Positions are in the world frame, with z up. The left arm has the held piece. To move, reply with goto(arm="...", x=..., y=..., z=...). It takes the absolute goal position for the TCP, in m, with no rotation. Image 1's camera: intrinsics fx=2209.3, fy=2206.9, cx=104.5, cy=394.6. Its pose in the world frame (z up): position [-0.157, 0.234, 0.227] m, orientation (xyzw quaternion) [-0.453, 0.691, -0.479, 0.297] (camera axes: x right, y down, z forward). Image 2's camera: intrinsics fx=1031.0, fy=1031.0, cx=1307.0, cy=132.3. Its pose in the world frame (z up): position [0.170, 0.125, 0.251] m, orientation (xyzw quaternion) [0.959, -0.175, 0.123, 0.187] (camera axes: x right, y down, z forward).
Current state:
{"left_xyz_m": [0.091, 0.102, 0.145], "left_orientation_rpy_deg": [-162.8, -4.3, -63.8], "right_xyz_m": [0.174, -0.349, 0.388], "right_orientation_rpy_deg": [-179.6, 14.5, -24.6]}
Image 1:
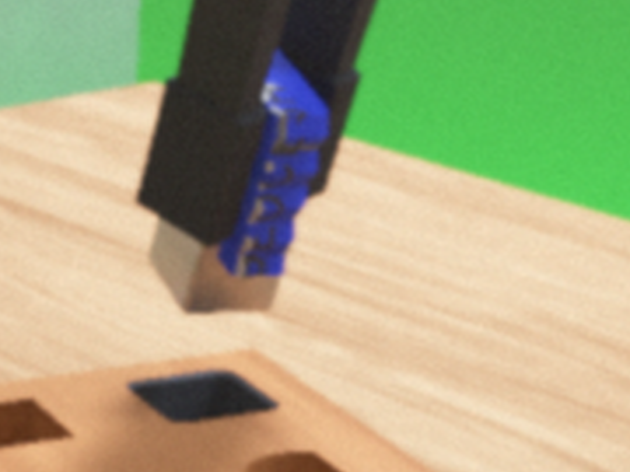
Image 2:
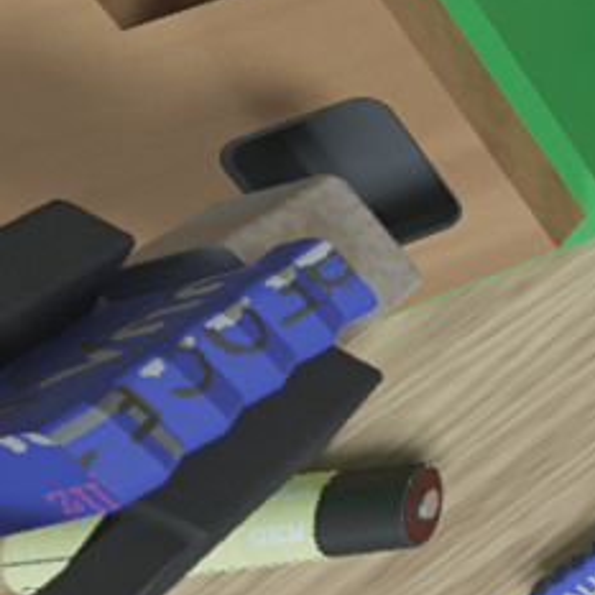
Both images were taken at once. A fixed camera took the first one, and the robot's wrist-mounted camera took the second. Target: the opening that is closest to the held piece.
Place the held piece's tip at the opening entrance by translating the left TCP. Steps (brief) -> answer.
Now at [0.091, 0.102, 0.145]
Move by [-0.004, 0.002, -0.014]
x: 0.091 - 0.004 = 0.087
y: 0.102 + 0.002 = 0.104
z: 0.145 - 0.014 = 0.131
Answer: goto(arm="left", x=0.087, y=0.104, z=0.131)
